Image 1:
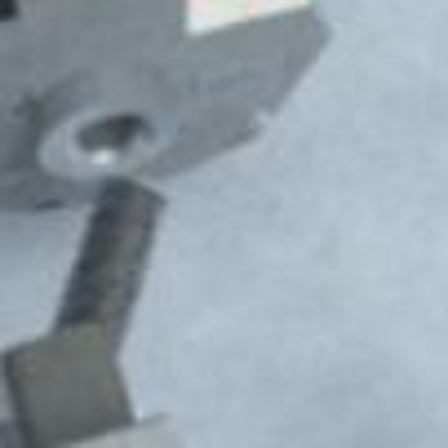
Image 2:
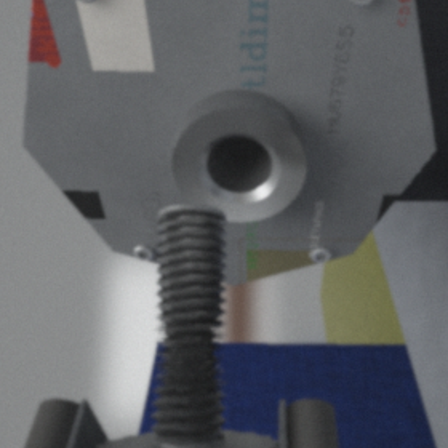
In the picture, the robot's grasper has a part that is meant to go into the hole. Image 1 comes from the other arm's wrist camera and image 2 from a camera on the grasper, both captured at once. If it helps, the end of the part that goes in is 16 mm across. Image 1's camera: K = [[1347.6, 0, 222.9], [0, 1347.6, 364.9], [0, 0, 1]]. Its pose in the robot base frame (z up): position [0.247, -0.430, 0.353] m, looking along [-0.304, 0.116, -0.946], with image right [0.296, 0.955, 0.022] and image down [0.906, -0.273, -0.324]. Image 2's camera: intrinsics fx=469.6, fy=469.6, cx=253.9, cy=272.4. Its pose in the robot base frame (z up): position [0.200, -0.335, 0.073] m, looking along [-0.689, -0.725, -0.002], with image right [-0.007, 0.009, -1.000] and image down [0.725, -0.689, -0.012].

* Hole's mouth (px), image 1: (111, 139)
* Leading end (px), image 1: (136, 190)
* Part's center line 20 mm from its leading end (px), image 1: (108, 272)
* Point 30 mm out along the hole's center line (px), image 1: (147, 255)
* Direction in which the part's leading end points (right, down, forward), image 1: [0.28, -0.91, 0.30]
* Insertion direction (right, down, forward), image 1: [-0.30, -0.91, 0.30]
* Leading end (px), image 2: (192, 214)
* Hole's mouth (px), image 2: (239, 170)
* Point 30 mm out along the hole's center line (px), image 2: (235, 251)
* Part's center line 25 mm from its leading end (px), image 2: (190, 324)
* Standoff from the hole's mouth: 18.9 mm
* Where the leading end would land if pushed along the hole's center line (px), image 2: (200, 166)
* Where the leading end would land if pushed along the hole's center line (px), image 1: (113, 116)
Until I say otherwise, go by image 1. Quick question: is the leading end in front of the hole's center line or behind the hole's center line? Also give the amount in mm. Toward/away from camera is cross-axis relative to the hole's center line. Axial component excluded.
9.9 mm in front
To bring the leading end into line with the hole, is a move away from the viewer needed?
Yes
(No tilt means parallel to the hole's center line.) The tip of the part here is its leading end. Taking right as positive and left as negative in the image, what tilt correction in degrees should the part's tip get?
-33.3°
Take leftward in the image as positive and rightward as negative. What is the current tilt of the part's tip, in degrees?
-33.3°
